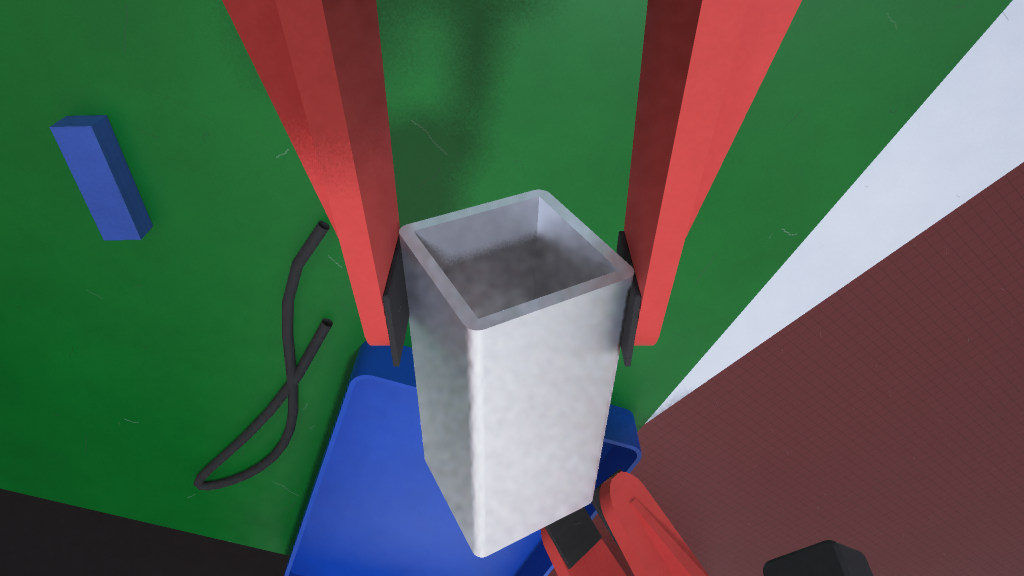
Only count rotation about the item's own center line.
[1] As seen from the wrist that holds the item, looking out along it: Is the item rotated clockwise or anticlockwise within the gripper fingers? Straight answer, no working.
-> anticlockwise

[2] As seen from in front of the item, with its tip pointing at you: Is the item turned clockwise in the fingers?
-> yes
